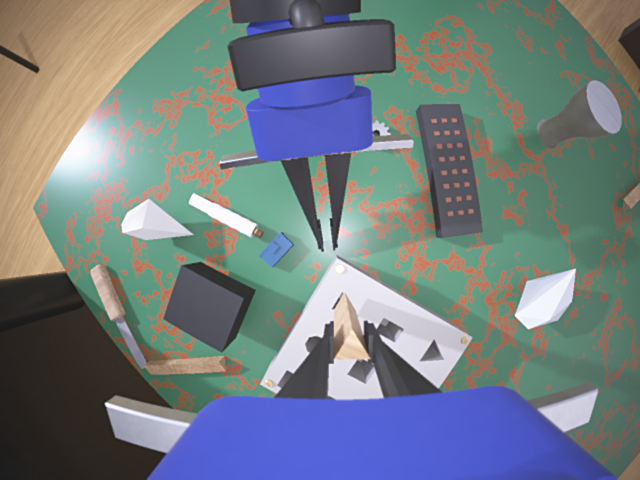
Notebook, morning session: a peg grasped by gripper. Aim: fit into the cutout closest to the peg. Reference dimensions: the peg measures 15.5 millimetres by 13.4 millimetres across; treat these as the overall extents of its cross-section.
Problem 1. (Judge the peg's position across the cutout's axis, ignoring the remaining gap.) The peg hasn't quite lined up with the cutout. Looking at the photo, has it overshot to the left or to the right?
It has overshot to the right.

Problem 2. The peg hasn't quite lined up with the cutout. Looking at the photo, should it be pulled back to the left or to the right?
It should be pulled back to the left.

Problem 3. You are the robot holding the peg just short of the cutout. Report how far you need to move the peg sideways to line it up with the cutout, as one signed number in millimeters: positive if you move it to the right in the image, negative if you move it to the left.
-1.6 mm

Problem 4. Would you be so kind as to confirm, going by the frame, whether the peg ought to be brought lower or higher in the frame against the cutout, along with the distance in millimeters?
Lower, 1.4 mm

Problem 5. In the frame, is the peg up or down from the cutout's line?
It's up from the line in the frame.

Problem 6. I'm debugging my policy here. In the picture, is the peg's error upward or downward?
Upward
